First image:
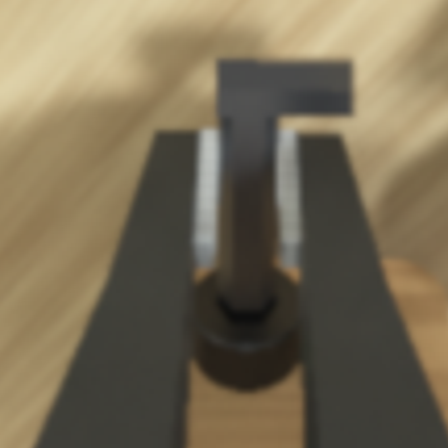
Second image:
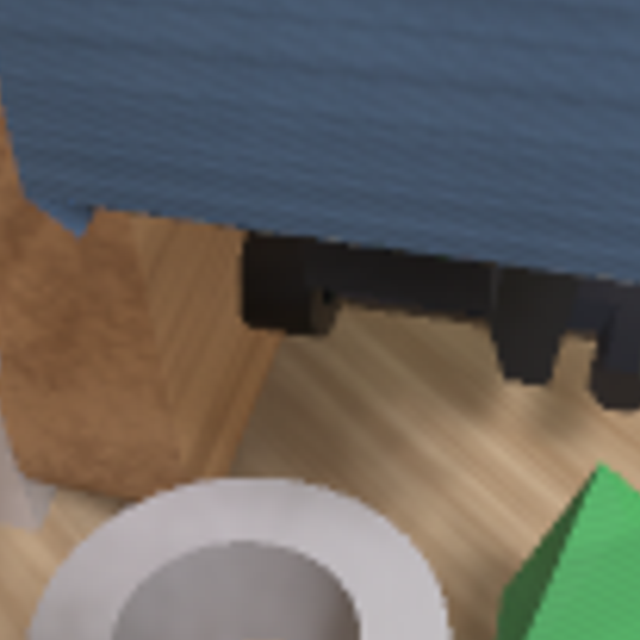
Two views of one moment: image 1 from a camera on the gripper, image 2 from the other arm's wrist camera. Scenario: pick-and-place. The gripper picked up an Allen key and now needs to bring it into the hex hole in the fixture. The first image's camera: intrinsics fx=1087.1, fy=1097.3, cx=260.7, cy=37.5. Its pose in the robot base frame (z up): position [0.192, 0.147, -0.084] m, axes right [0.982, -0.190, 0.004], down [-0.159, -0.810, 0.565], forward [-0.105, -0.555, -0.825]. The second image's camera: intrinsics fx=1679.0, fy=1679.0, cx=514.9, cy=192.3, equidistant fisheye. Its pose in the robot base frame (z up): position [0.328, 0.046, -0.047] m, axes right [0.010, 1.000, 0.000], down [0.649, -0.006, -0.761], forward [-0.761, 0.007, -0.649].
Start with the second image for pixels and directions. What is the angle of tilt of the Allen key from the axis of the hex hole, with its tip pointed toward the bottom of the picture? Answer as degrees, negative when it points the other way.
0

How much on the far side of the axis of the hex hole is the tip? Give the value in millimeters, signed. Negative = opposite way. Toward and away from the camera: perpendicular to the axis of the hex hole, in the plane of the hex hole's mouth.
0

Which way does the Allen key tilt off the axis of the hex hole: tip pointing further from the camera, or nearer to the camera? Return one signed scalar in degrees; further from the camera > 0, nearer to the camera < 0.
0
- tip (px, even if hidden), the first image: (247, 293)
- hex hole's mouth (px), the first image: (247, 300)
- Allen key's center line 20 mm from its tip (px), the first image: (247, 194)
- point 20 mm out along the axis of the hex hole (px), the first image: (247, 202)
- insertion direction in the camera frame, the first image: [-0.01, 0.83, 0.56]
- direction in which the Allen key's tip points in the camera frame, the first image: [-0.01, 0.83, 0.56]
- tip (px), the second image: (344, 274)
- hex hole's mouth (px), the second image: (332, 273)
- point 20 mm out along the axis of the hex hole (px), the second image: (480, 294)
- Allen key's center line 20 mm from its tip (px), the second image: (492, 295)
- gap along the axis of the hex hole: 2 mm
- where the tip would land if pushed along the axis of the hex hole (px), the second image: (332, 273)
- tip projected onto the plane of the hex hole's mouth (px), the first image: (247, 301)

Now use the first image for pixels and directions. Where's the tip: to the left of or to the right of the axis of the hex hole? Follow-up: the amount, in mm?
0 mm
